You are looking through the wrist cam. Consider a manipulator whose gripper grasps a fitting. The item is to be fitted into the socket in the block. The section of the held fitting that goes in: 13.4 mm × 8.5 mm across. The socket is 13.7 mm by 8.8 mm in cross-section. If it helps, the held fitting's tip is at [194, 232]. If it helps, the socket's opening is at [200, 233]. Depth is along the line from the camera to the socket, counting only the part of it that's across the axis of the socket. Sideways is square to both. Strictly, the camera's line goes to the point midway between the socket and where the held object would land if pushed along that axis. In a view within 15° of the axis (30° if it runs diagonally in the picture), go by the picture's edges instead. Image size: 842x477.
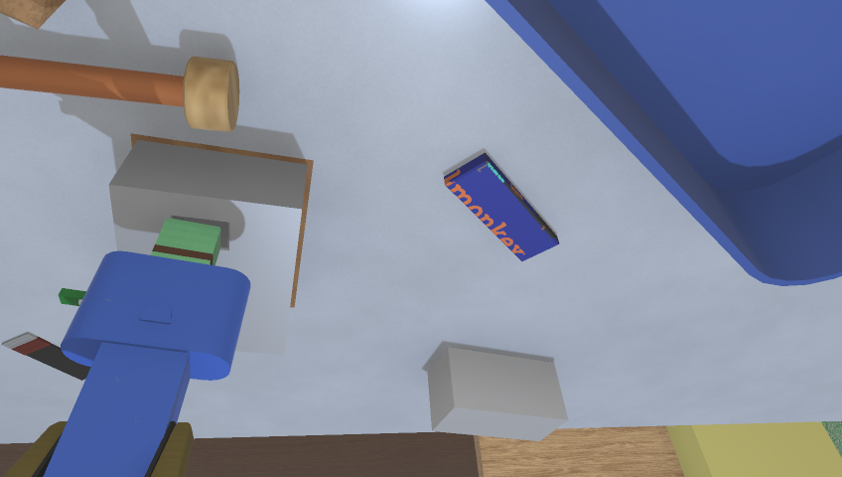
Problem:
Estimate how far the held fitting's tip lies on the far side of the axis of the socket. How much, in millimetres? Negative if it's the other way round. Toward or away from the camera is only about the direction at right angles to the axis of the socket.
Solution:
-0.6

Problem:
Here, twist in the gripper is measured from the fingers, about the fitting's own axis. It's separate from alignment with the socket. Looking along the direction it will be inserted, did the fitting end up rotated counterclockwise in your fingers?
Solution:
No

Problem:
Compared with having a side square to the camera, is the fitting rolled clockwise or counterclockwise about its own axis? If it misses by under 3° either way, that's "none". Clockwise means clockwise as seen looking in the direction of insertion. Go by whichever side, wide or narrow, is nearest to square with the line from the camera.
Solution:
counterclockwise

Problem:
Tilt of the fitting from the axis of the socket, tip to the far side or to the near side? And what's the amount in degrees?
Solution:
11° to the near side

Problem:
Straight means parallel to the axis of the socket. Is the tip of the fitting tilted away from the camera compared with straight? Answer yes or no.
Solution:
no

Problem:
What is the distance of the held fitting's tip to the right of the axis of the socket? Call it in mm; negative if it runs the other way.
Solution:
-1.5
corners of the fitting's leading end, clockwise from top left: [167, 217], [220, 227], [219, 246], [169, 238]
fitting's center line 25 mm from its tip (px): [165, 312]
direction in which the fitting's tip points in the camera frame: [-0.01, -0.74, 0.67]
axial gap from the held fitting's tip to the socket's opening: 1.1 mm
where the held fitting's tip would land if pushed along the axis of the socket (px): [195, 230]
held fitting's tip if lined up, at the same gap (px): [199, 236]
